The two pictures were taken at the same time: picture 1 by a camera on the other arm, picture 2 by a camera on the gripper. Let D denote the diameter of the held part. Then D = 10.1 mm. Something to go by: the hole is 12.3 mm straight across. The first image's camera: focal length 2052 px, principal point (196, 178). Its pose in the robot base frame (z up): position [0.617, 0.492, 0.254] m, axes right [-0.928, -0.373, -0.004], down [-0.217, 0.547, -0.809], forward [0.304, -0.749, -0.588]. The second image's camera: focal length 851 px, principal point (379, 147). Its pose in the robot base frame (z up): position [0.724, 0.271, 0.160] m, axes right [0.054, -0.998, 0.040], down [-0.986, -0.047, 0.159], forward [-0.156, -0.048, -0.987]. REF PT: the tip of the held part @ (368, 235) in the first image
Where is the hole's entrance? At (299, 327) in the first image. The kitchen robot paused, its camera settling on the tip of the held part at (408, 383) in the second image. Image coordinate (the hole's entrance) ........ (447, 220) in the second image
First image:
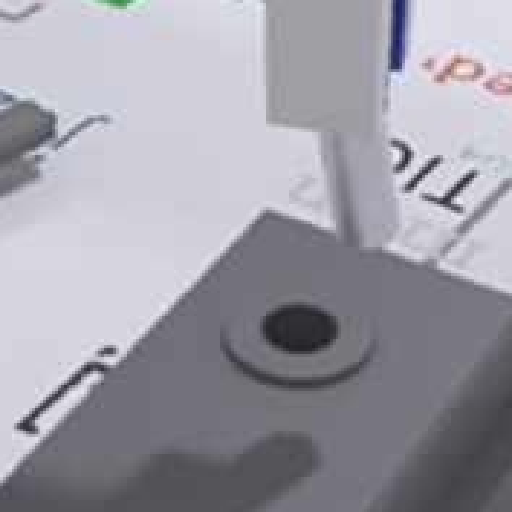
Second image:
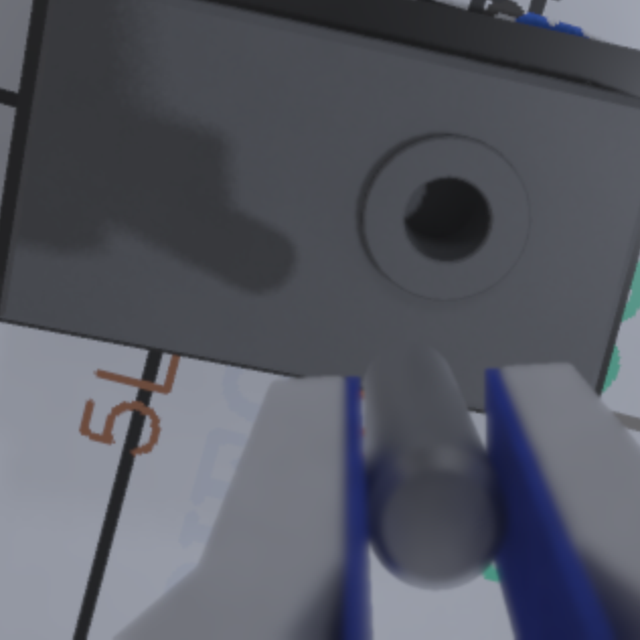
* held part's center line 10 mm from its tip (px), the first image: (359, 179)
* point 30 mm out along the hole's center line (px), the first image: (304, 175)
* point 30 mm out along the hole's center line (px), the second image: (480, 288)
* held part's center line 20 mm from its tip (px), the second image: (420, 442)
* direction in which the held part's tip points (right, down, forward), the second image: [-0.02, 0.02, 1.00]
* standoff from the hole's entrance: 27.1 mm
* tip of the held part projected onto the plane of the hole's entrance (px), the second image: (394, 302)
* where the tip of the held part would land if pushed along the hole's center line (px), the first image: (360, 373)

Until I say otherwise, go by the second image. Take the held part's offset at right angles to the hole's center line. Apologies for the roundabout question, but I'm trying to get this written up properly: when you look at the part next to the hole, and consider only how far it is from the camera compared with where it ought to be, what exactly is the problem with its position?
It's too far from the camera

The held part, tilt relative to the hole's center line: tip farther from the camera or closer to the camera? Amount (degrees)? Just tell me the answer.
10° farther

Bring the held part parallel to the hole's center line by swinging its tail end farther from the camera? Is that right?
yes

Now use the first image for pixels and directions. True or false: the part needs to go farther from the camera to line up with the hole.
True

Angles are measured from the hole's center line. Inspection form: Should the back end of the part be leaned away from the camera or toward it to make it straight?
The back end should be leaned 2° toward the camera.

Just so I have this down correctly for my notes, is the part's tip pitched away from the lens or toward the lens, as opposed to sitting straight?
Toward
